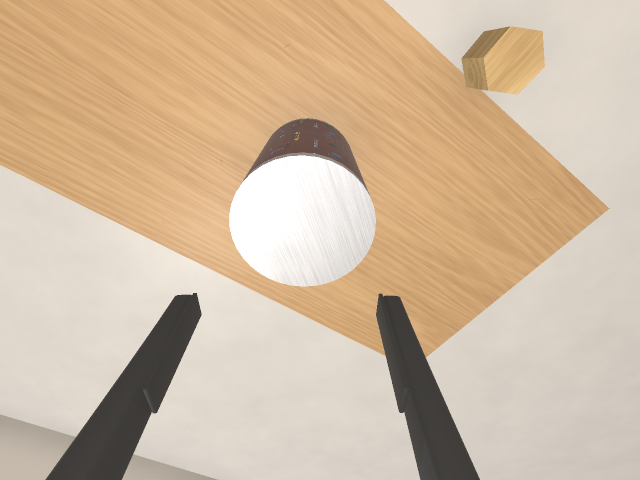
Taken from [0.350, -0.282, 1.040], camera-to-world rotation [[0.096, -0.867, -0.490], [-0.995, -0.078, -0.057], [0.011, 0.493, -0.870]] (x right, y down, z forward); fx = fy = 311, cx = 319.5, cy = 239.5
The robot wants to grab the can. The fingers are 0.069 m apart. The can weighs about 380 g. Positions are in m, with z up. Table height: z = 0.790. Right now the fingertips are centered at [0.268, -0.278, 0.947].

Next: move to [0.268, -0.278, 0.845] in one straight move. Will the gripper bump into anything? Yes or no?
Yes

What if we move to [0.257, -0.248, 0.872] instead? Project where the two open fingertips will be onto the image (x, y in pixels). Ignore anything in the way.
[191, 230] and [304, 231]

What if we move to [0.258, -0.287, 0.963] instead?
[212, 354] and [402, 355]
